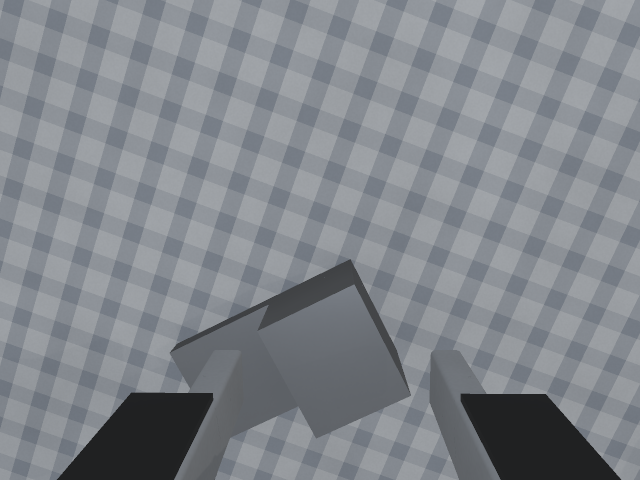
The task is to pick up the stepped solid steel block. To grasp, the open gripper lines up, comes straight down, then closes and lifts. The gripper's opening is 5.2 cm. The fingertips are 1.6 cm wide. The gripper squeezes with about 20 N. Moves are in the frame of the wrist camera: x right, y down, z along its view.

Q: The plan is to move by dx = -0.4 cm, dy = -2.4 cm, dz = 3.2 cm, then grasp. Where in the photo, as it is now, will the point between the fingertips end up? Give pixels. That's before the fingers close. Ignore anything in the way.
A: (321, 280)

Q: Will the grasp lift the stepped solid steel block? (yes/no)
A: no

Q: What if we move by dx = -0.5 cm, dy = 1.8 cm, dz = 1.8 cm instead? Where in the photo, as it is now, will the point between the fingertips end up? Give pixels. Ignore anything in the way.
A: (316, 417)

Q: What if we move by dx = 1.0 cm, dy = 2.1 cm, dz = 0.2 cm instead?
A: (369, 447)
